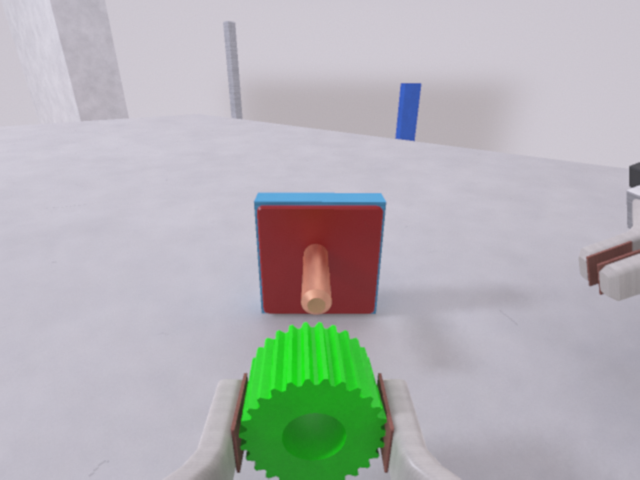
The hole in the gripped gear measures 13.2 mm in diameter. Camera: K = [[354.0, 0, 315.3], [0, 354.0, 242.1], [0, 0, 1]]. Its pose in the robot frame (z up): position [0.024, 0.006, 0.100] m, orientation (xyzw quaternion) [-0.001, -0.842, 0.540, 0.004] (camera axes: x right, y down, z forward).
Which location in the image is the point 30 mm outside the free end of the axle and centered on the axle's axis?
(317, 375)
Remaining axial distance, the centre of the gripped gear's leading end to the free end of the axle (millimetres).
28 mm
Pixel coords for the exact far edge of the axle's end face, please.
(316, 313)
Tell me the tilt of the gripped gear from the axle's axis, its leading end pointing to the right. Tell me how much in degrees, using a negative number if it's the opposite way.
-2.4
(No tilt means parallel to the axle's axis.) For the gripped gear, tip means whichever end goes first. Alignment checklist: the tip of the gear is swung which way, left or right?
left
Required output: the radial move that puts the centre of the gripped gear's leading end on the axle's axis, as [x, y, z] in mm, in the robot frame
[-1.6, 0.0, 0.8]
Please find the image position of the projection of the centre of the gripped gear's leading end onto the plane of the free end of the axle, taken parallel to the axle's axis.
(311, 307)
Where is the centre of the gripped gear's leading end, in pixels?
(310, 372)
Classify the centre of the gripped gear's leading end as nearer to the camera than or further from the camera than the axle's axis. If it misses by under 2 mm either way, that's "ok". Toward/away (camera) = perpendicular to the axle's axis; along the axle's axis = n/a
ok
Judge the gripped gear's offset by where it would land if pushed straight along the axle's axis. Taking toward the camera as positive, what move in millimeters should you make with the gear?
1 mm
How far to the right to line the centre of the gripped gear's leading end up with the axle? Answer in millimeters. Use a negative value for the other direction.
2
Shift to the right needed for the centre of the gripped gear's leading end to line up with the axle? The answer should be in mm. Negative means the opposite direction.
2
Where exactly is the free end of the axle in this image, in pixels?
(316, 305)
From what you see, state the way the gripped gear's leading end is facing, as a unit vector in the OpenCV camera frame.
[-0.05, -0.37, 0.93]
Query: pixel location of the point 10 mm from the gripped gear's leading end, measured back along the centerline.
(312, 404)
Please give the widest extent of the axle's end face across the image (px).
18
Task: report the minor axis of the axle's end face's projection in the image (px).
15
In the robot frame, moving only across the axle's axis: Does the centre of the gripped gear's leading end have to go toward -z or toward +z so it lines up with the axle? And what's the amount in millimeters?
1 mm +z
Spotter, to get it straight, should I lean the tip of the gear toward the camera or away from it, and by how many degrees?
Toward the camera, 3.2°
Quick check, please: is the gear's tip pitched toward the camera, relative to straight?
No
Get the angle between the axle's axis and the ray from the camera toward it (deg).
34.8
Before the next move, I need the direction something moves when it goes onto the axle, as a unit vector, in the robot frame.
[0.00, -1.00, 0.00]
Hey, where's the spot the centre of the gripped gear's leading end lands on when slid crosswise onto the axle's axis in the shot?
(317, 370)
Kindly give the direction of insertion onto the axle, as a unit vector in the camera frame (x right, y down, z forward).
[-0.01, -0.42, 0.91]
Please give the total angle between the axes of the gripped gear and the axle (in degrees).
4.0
